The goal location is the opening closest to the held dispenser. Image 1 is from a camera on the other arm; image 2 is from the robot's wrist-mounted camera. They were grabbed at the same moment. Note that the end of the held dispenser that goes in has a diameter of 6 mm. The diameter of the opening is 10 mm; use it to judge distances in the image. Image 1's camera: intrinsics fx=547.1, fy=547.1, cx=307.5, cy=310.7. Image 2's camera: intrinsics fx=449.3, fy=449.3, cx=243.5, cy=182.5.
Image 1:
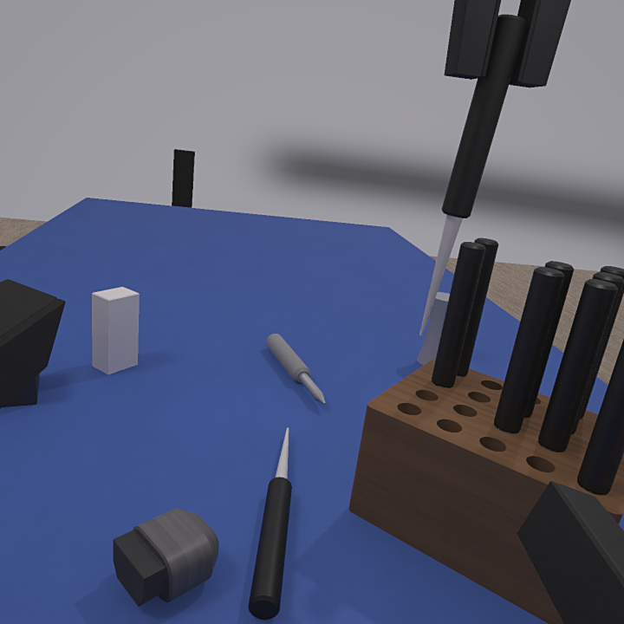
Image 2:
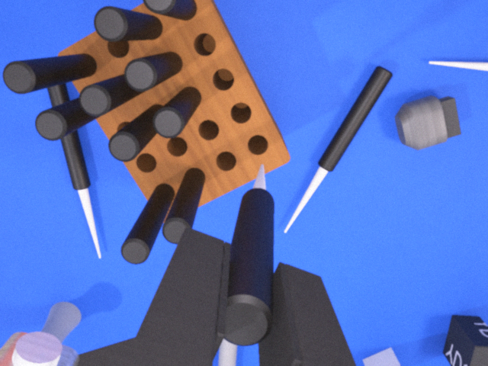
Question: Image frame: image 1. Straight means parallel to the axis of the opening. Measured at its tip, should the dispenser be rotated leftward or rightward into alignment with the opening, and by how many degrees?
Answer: Rightward, 4°

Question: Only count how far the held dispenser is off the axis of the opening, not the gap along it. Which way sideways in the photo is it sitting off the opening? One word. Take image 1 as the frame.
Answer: left

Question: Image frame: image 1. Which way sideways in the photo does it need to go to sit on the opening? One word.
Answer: right
